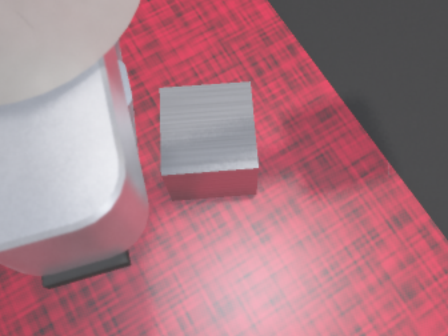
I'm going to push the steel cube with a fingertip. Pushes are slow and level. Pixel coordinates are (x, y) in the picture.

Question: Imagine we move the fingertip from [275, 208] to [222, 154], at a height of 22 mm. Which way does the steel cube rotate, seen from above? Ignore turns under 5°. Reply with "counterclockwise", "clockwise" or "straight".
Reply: counterclockwise
